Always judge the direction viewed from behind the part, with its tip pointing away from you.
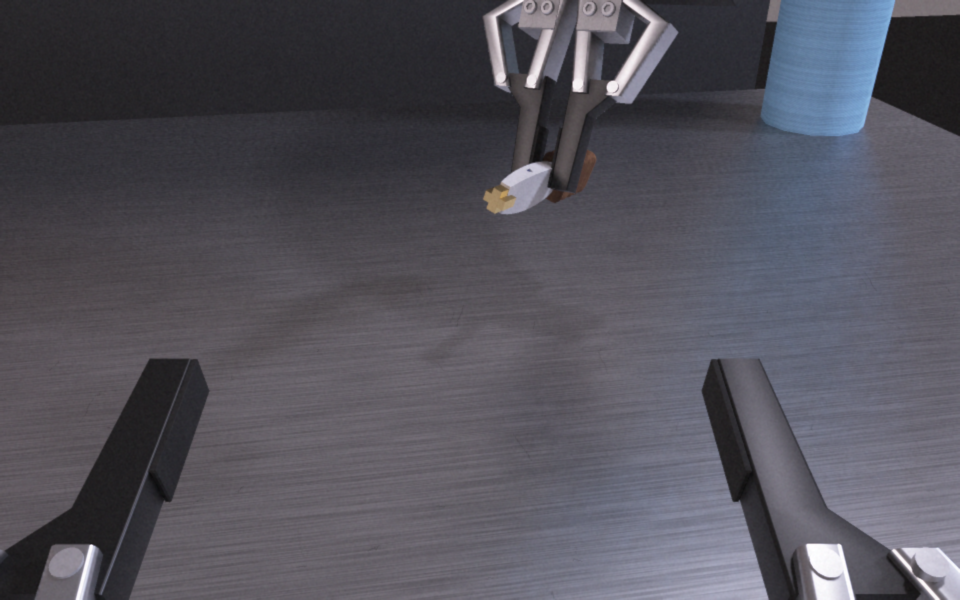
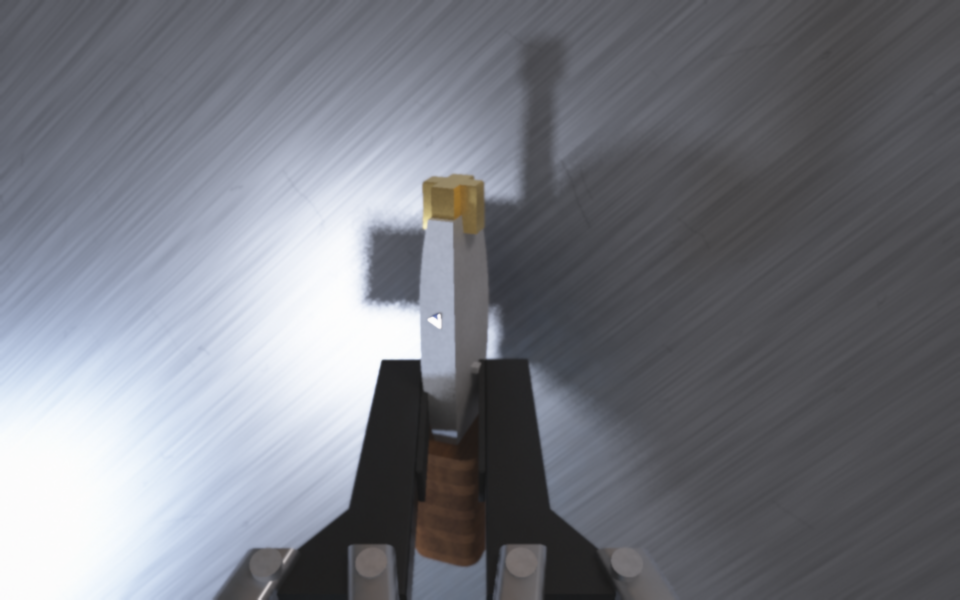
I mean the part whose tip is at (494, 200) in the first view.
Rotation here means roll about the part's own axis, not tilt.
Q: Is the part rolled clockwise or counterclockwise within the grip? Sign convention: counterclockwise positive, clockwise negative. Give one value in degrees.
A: 20
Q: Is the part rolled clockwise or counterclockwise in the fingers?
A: Counterclockwise
